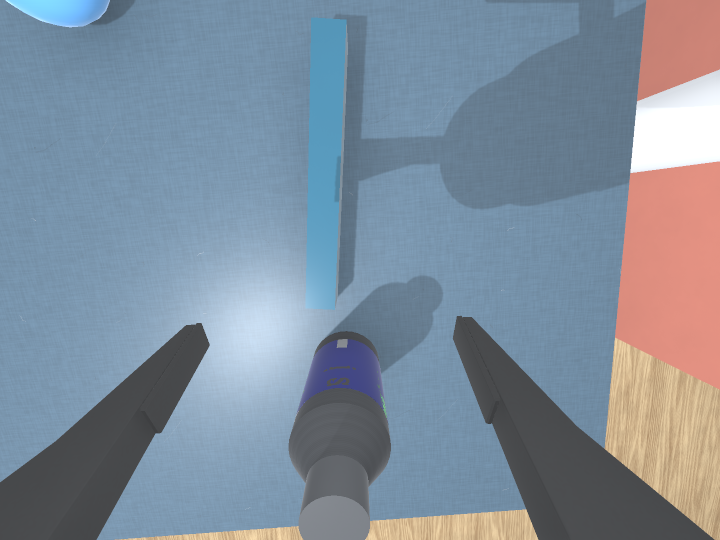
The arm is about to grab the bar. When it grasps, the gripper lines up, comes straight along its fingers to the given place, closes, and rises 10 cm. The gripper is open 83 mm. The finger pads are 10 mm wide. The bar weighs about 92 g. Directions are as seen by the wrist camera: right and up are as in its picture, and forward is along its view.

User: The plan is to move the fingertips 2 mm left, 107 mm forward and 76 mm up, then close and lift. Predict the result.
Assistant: It's held firmly, and lifts cleanly.

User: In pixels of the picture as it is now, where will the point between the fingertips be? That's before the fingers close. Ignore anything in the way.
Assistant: [342, 188]

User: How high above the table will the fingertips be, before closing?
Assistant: 10 mm

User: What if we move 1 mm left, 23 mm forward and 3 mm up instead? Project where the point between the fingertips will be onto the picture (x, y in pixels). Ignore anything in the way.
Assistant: [333, 311]

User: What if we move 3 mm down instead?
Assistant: [330, 340]

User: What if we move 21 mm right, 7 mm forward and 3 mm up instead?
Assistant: [391, 317]

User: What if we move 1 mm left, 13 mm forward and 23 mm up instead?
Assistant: [331, 263]

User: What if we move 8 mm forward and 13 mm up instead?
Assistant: [332, 290]

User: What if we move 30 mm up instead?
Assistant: [330, 240]

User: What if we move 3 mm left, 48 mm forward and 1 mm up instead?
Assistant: [334, 308]

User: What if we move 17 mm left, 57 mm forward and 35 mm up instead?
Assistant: [308, 241]
